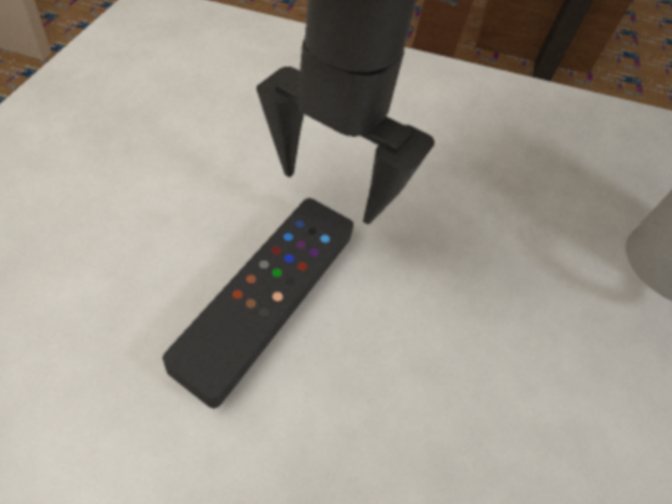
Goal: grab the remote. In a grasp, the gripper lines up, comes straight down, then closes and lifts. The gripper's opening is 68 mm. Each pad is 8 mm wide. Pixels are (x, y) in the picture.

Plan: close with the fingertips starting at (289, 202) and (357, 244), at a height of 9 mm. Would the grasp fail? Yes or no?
No
